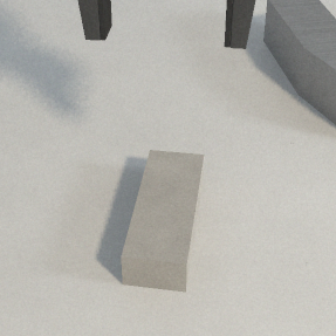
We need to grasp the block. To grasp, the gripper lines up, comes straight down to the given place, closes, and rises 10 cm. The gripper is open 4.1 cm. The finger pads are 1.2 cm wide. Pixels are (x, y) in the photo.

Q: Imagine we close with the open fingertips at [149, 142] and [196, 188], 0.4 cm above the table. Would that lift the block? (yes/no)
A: no
